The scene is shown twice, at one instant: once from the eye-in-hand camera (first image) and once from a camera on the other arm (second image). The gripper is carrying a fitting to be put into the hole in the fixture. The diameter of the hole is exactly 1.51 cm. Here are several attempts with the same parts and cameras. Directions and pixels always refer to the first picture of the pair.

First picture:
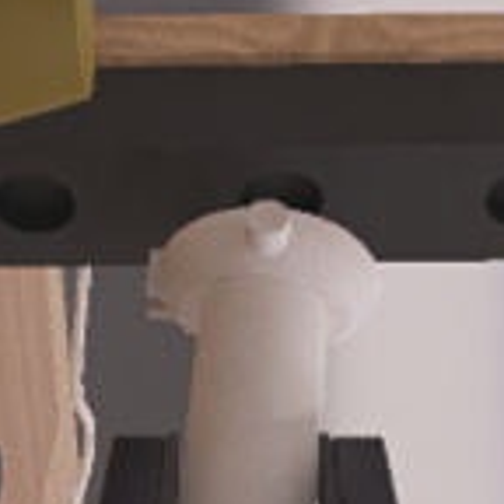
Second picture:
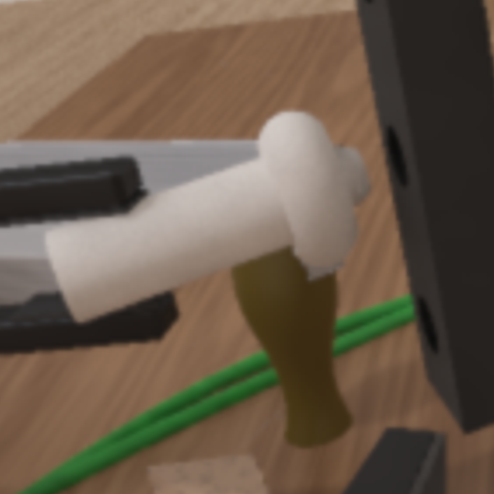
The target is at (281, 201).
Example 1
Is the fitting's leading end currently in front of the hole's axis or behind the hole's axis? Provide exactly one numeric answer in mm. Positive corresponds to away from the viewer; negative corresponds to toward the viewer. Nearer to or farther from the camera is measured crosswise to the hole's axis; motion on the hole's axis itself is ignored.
-2.4
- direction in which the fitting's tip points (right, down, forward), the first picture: [0.08, -0.79, 0.61]

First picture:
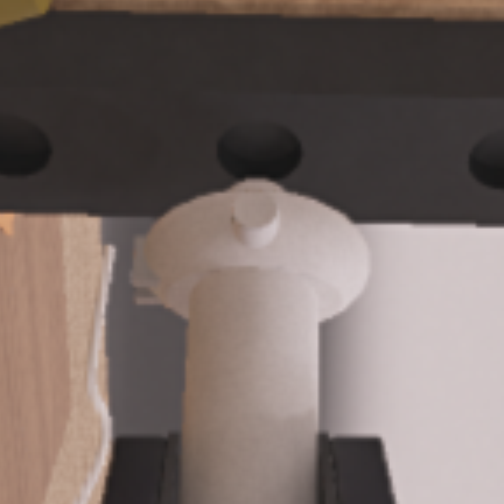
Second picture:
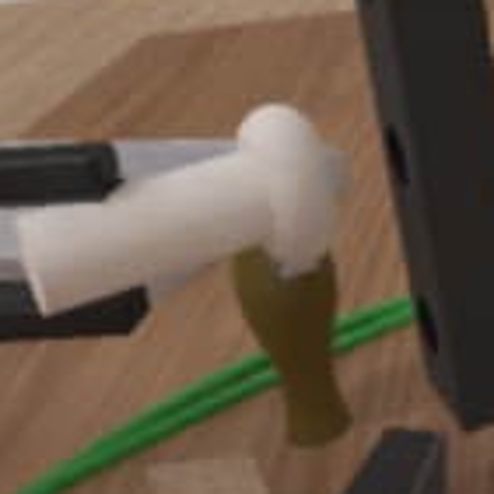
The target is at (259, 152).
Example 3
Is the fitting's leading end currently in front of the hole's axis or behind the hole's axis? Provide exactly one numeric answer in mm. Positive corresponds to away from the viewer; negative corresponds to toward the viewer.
-1.6
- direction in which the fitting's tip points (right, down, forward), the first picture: [0.03, -0.88, 0.48]

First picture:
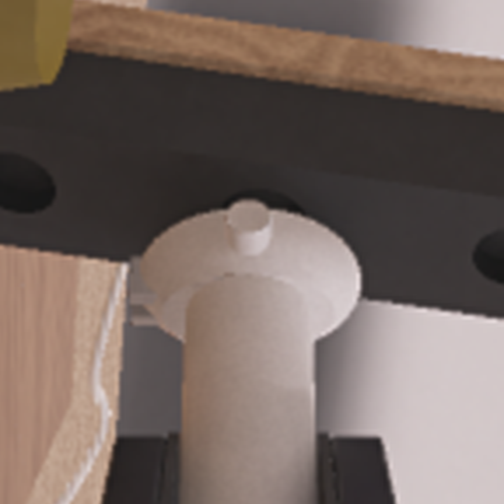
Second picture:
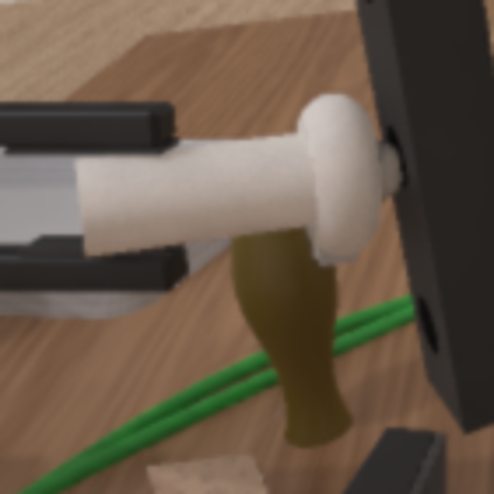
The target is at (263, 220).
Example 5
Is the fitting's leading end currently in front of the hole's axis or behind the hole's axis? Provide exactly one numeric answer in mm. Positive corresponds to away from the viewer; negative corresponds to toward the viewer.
0.8
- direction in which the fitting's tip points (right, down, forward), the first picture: [0.00, -0.79, 0.62]

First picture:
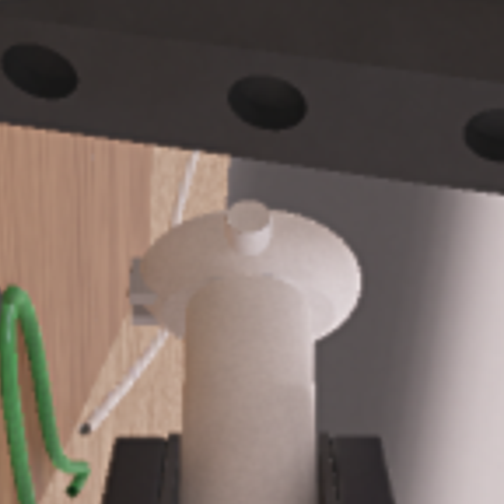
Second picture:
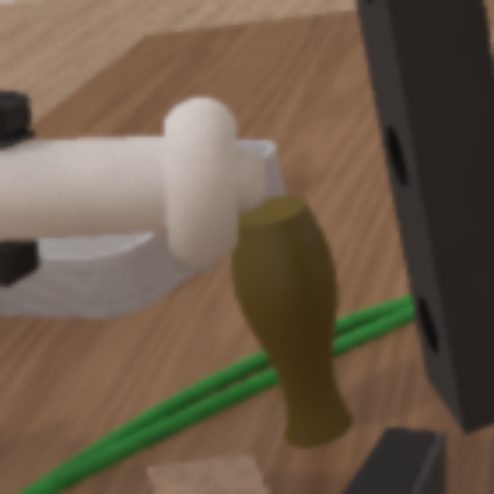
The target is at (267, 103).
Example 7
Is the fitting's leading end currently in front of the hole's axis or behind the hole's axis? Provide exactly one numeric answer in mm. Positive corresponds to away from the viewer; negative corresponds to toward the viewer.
-2.0
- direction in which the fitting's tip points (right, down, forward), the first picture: [0.00, -0.79, 0.62]

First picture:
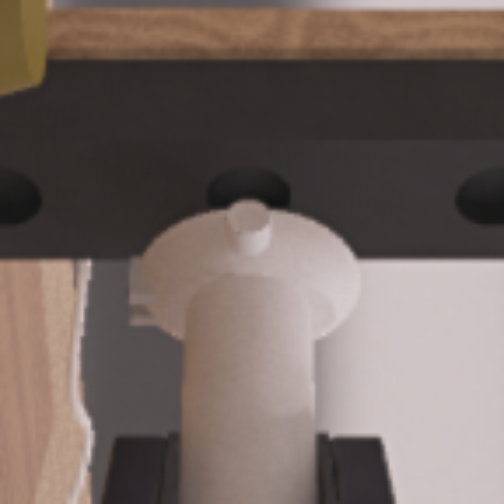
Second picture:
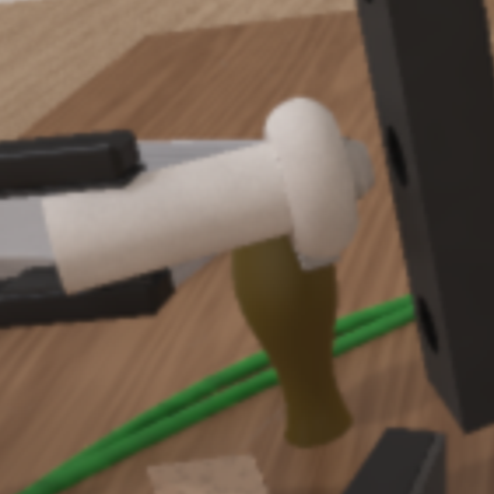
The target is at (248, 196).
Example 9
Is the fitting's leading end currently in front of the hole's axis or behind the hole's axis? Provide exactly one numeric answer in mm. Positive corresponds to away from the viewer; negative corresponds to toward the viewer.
0.0
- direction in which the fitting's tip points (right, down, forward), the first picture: [0.00, -0.79, 0.62]

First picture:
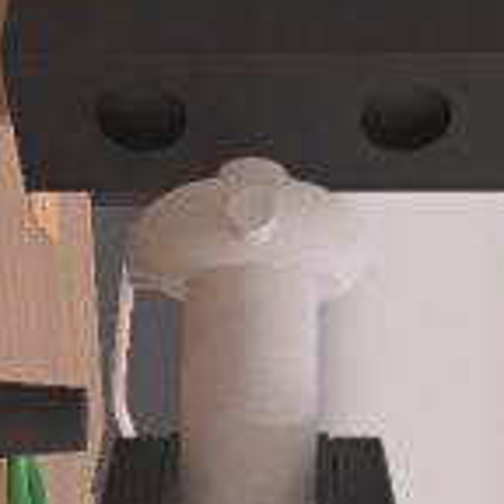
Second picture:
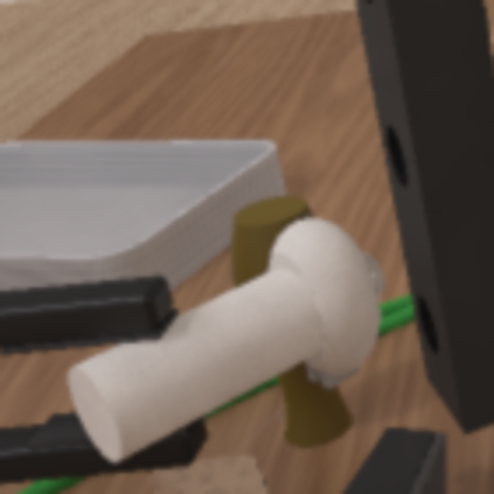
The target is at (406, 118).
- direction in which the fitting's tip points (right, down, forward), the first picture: [0.01, -0.95, 0.32]
